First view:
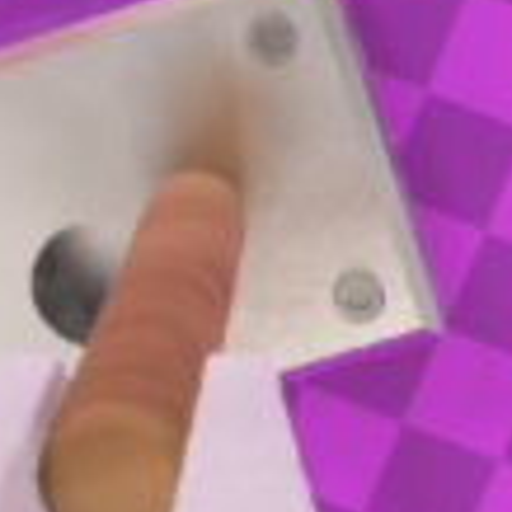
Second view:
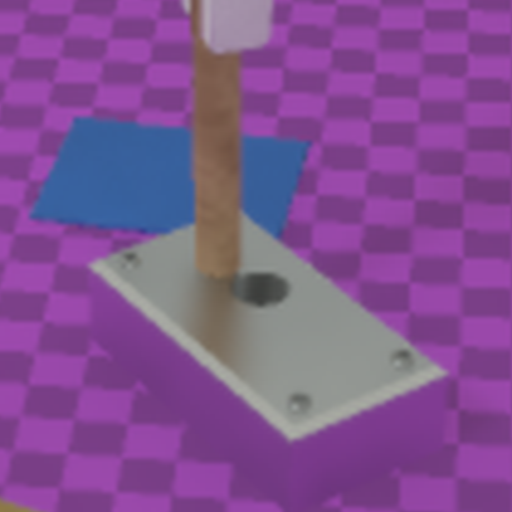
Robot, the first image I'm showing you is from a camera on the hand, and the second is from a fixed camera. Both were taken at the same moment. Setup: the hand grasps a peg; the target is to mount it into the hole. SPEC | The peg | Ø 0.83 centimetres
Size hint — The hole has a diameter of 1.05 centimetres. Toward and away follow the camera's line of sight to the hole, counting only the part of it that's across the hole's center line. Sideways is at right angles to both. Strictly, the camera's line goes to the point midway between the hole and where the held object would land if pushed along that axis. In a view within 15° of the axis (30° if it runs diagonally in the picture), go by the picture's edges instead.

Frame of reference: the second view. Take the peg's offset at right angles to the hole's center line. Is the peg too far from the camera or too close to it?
Too far from the camera, by 6.1 mm.

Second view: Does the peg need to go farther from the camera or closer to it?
Closer to the camera, by 6.1 mm.

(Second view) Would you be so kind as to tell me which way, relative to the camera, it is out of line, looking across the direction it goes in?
Away from the camera

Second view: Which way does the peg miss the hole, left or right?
left

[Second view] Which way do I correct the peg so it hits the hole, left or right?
right

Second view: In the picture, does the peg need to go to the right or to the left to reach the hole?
It needs to go to the right.
